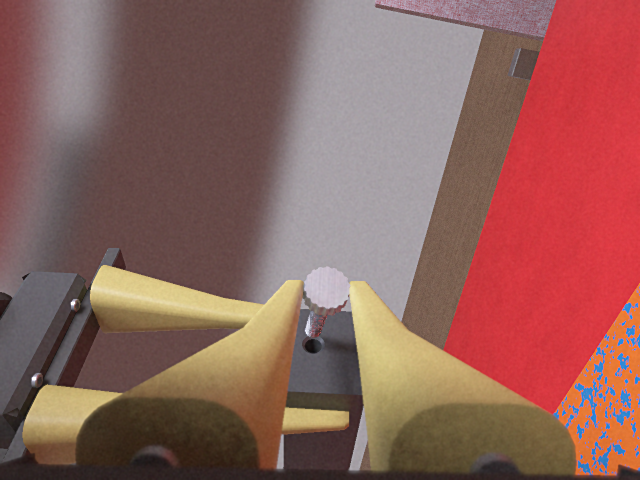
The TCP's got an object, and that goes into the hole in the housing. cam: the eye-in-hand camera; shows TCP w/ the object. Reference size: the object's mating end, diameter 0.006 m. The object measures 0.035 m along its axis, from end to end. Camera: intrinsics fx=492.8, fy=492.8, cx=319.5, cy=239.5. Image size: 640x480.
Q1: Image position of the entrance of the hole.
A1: [313, 344]
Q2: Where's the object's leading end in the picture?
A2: [313, 330]
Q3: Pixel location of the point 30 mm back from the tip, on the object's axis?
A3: [325, 294]
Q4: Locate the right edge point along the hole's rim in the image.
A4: [322, 345]
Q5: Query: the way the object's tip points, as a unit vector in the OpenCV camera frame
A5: [-0.13, 0.53, 0.84]
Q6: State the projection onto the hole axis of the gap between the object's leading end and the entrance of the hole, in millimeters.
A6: 8 mm
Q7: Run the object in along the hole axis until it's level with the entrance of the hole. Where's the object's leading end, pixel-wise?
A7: [312, 343]
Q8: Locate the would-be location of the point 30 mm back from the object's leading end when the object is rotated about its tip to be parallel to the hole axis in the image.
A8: [317, 273]
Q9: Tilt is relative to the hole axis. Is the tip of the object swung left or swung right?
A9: It's swung left.
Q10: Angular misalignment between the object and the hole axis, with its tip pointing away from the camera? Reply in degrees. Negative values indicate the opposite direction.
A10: 15
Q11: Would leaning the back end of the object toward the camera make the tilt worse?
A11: Yes
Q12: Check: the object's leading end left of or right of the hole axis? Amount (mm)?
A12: 0 mm
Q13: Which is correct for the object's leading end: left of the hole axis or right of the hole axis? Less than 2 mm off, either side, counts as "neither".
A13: neither
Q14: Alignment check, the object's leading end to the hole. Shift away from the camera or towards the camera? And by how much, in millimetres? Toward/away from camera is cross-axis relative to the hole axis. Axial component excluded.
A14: towards, 1 mm
